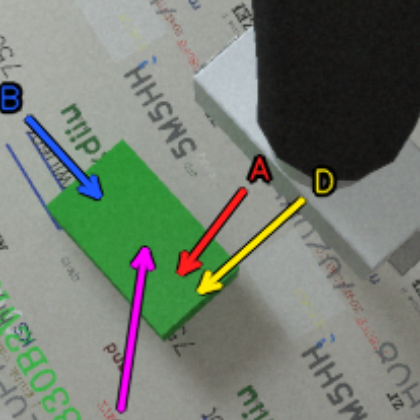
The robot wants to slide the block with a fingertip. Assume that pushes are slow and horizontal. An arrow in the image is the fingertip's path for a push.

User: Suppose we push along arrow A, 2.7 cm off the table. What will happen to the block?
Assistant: It slides, and turns clockwise by about 30° (seen from above).
